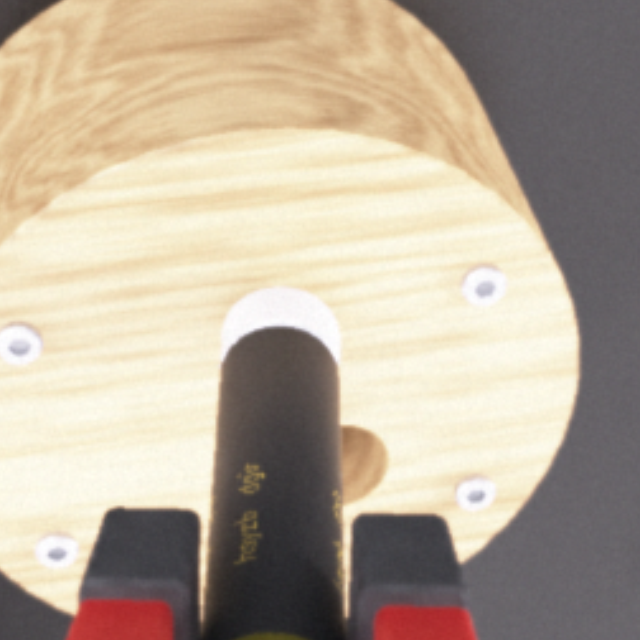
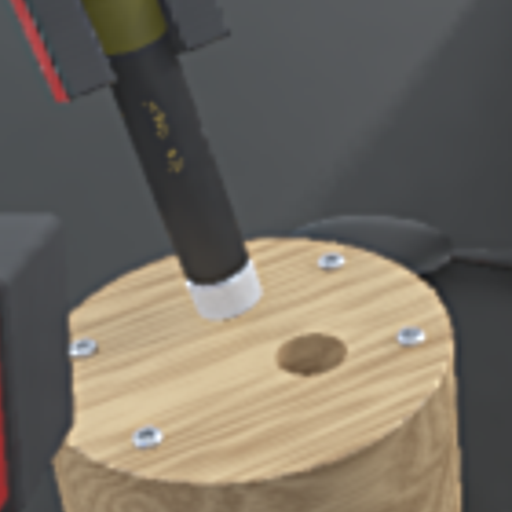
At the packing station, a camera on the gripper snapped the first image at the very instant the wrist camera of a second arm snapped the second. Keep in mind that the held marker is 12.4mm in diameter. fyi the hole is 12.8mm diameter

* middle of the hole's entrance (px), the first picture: [335, 466]
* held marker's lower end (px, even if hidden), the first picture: [280, 332]
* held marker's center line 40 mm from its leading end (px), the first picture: [275, 568]
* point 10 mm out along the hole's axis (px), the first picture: [351, 524]
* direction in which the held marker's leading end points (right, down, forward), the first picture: [0.00, -0.60, 0.80]
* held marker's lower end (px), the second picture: [231, 303]
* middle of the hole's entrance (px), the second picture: [311, 354]
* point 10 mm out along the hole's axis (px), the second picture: [305, 307]
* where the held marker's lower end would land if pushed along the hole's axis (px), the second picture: [231, 308]
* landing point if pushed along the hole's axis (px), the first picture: [279, 326]
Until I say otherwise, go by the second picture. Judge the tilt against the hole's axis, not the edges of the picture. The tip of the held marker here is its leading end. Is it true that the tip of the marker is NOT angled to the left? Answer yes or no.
yes
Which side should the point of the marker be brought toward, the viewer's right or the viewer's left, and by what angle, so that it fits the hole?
The viewer's left, 11°
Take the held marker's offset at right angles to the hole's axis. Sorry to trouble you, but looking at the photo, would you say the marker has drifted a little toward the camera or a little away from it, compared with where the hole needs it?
away
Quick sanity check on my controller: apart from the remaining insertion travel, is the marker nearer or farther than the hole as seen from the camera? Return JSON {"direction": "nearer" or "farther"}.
{"direction": "farther"}
